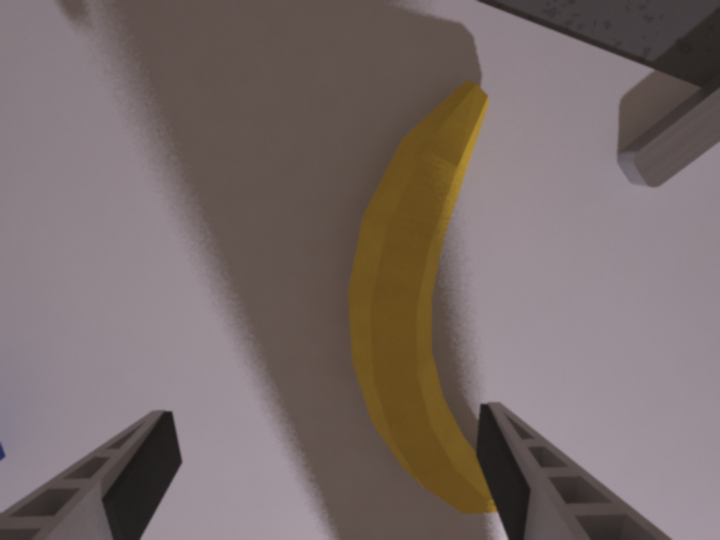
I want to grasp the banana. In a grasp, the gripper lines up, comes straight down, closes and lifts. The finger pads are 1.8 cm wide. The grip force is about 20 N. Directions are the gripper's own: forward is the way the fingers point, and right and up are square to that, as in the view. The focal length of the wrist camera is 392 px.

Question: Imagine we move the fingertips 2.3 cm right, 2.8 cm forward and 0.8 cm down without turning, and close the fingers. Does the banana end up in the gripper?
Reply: No

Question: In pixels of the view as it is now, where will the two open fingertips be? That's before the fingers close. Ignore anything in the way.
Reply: (282, 395) and (518, 390)

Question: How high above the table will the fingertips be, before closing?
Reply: 3.2 cm

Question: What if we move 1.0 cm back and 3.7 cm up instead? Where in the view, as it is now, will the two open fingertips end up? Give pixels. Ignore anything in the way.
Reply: (132, 333) and (499, 324)

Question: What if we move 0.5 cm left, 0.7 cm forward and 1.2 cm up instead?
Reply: (163, 384) and (454, 377)
